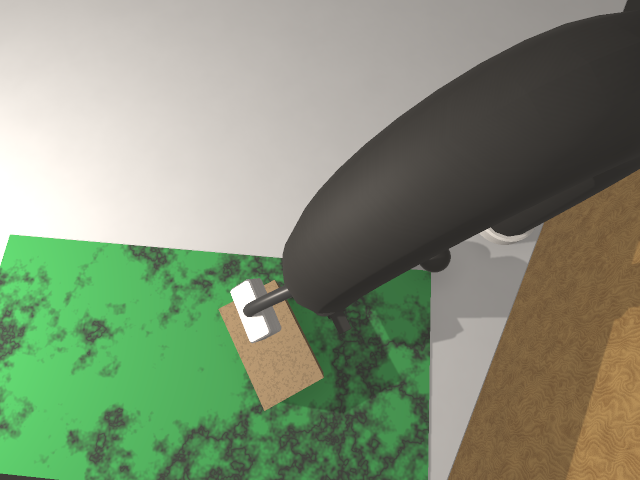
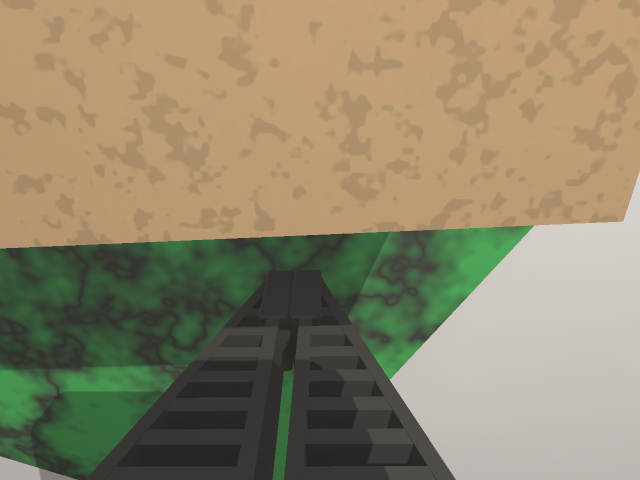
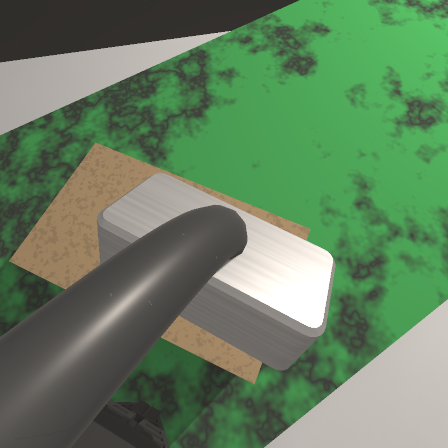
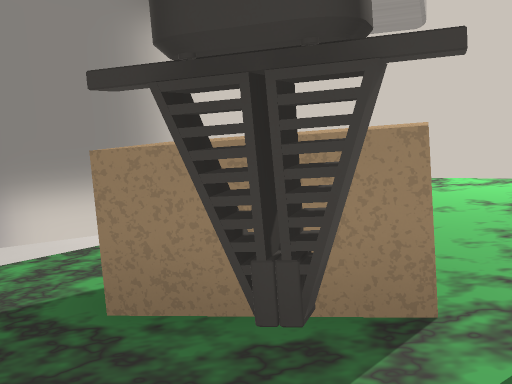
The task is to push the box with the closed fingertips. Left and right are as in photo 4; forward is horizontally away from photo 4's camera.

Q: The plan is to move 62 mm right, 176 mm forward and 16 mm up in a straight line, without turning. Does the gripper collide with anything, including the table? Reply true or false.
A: true
